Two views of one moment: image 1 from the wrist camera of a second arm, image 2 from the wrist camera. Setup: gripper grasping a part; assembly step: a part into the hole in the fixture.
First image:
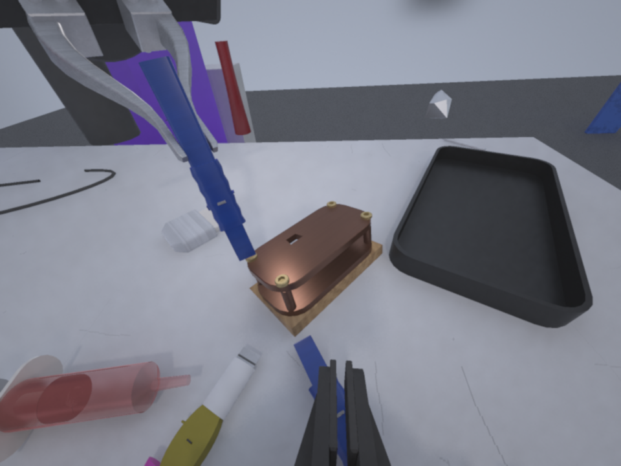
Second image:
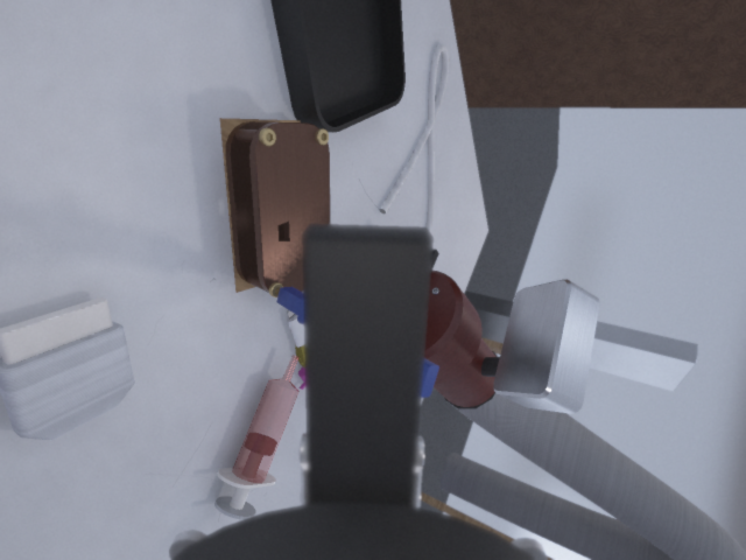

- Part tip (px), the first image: [247, 255]
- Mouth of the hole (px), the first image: [293, 238]
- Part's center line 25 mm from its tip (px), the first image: [226, 212]
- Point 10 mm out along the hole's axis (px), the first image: [289, 223]
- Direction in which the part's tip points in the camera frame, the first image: [0.25, 0.84, 0.48]
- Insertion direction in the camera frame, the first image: [0.18, 0.81, 0.56]
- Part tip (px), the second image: [283, 295]
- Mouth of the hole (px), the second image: [284, 232]
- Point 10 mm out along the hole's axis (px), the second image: [298, 236]
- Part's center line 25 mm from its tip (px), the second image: [316, 314]
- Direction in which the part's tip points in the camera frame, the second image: [-0.66, -0.26, 0.70]
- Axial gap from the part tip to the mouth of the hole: 4.1 mm
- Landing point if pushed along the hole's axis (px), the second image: [278, 292]
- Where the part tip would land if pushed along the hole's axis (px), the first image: [249, 261]
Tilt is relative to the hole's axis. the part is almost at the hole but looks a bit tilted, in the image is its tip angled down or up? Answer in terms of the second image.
its tip is angled up.
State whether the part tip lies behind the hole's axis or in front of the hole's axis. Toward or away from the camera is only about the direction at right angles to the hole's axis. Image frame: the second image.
Behind
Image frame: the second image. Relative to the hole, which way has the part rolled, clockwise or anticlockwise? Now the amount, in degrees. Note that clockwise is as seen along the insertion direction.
Clockwise, 20 deg
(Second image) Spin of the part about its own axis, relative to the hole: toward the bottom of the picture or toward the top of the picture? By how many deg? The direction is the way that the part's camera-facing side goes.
Up, 20 deg
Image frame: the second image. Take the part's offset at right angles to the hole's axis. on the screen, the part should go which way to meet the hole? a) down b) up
b
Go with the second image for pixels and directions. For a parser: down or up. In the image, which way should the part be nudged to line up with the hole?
up
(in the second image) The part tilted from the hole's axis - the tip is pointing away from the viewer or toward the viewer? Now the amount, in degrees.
Away, 6 deg
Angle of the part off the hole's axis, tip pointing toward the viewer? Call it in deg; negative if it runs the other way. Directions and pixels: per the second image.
-6
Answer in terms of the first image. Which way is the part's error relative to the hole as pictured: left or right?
Left
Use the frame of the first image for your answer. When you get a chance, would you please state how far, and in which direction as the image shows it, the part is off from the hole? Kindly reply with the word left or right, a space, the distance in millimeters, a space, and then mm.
left 26.2 mm
